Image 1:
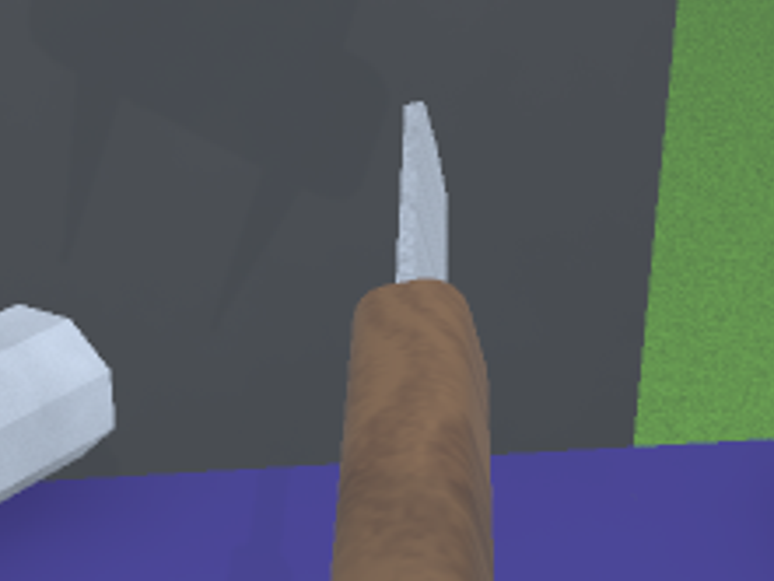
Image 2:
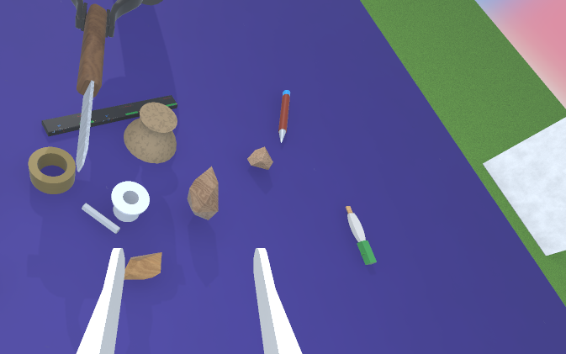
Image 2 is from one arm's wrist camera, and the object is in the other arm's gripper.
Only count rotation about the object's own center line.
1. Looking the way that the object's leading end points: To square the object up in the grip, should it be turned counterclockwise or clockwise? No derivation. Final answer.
Clockwise

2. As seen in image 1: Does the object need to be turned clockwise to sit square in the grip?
Yes

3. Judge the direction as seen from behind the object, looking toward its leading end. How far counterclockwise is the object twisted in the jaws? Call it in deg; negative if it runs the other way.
17

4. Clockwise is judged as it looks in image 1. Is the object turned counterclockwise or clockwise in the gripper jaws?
Counterclockwise
